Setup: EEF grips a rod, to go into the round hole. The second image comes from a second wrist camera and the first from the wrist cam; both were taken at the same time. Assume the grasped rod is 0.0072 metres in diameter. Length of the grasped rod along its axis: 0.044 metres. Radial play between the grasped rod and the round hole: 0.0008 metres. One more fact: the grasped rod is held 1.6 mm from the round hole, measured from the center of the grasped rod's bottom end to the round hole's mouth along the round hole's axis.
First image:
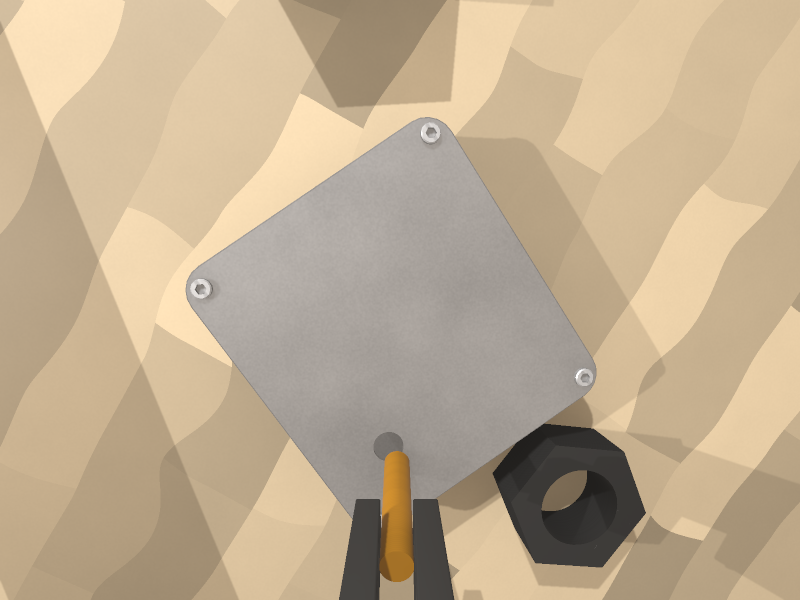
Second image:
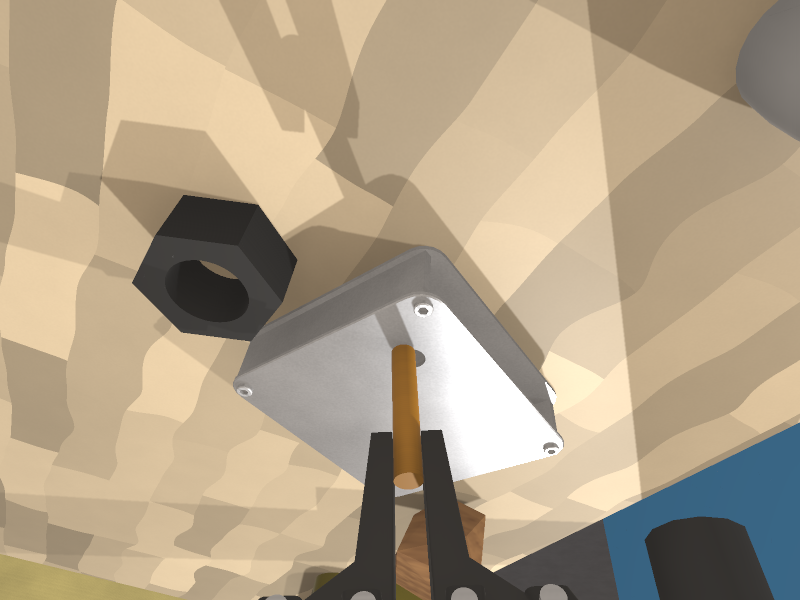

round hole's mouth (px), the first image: (388, 446)
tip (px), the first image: (397, 462)
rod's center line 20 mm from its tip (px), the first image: (396, 502)
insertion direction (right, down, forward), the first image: [-0.11, -0.12, 0.99]
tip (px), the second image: (403, 352)
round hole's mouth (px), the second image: (411, 358)
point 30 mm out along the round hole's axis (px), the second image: (404, 443)
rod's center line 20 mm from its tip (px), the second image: (405, 404)
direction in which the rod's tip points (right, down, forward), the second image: [-0.02, -0.63, 0.78]
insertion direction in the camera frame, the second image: [0.08, -0.68, 0.72]
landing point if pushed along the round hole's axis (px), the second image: (403, 349)
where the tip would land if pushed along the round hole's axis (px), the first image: (396, 460)
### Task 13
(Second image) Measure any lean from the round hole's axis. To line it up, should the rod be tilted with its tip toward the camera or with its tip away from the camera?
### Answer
Tilt it 4.5° with its tip toward the camera.
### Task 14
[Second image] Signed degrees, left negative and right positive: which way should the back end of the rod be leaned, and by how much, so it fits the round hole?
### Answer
-5.7°
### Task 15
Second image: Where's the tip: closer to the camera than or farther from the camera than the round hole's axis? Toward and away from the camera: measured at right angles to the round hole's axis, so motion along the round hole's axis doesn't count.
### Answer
closer
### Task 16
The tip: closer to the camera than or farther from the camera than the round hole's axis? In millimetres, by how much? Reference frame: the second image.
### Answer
4.1 mm closer
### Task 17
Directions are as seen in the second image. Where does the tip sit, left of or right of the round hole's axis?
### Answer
left
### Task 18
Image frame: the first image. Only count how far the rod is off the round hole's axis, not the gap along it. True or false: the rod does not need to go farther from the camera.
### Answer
True
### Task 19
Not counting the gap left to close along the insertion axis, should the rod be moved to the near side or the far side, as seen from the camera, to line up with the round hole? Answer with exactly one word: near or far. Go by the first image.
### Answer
near
